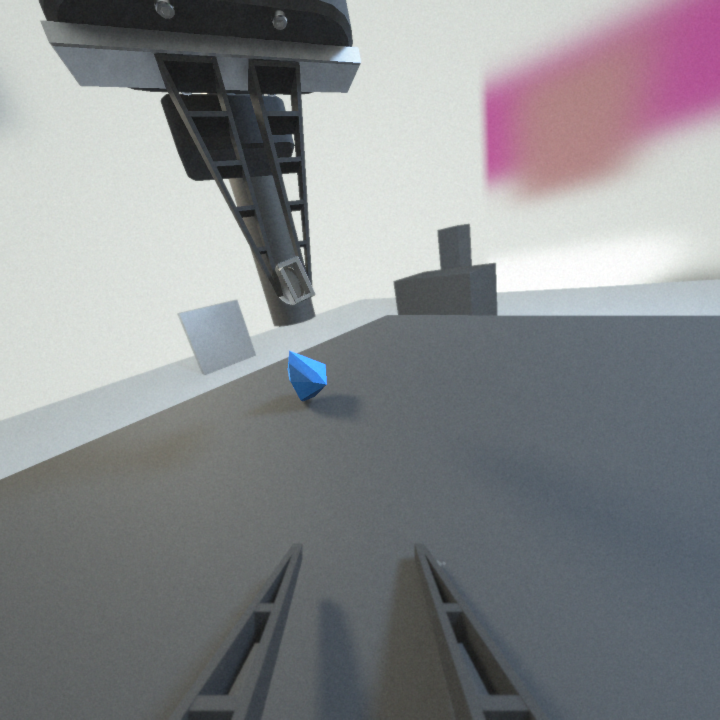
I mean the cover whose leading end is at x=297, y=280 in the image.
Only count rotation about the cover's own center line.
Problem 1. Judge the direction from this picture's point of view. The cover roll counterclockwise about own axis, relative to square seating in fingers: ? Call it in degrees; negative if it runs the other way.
11

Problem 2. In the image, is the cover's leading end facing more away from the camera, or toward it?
toward

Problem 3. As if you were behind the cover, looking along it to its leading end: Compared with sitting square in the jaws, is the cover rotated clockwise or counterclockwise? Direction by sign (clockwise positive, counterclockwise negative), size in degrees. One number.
11

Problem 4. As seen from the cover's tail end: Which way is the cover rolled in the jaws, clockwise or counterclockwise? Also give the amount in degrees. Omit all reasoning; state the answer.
clockwise, 11 deg

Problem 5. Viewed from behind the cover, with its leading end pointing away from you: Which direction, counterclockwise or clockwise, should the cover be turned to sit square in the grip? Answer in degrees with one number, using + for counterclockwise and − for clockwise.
11
